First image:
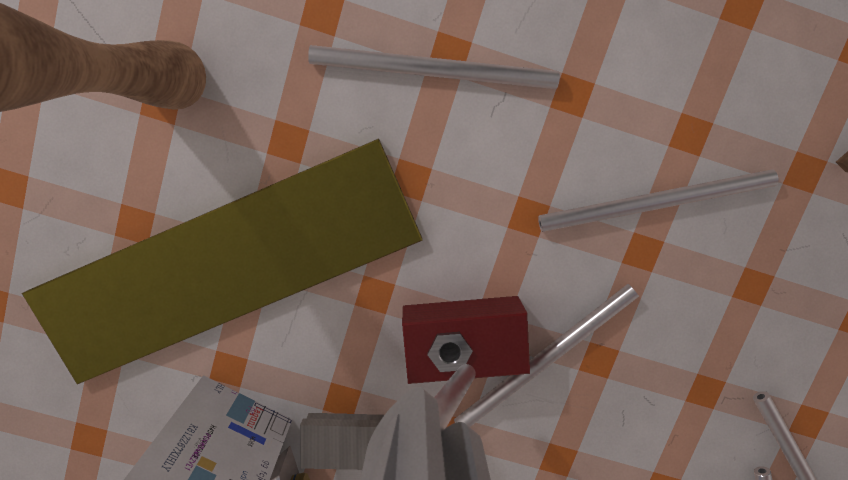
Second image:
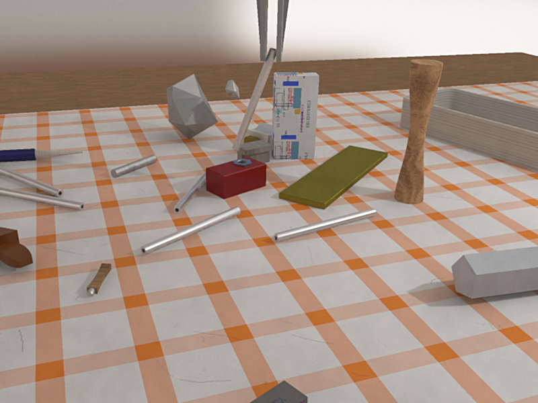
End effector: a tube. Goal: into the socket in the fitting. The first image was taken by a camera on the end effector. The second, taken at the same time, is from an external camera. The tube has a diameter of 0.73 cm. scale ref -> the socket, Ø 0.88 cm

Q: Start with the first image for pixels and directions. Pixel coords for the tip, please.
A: (466, 373)
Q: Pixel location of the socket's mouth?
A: (450, 353)
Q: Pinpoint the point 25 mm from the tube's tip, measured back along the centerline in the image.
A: (459, 383)
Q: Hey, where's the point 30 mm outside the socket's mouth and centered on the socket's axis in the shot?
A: (455, 386)
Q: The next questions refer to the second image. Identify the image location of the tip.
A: (235, 148)
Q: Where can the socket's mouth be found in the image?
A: (242, 161)
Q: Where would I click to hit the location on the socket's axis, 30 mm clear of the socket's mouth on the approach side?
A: (242, 131)
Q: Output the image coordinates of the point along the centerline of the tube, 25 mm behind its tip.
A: (244, 125)
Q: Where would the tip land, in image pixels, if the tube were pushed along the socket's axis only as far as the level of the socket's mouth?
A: (235, 162)
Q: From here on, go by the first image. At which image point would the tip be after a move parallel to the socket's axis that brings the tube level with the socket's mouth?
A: (463, 359)
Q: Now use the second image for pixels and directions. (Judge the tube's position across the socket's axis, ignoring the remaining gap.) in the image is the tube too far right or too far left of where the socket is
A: too far left
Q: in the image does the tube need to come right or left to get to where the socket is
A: right
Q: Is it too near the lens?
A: Yes
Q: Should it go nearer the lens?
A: No
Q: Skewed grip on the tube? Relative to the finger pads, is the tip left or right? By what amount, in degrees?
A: 20° left
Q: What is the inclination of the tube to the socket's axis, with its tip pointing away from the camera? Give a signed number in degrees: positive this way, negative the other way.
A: +8
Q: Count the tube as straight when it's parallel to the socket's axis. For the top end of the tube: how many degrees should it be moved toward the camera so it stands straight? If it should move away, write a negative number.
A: -8°
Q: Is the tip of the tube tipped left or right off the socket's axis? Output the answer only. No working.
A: Left
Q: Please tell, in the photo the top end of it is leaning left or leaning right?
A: right
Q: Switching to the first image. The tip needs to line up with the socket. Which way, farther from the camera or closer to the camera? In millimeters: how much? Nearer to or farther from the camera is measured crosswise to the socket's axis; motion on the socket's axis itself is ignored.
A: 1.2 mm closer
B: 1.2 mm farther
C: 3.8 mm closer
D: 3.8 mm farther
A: C
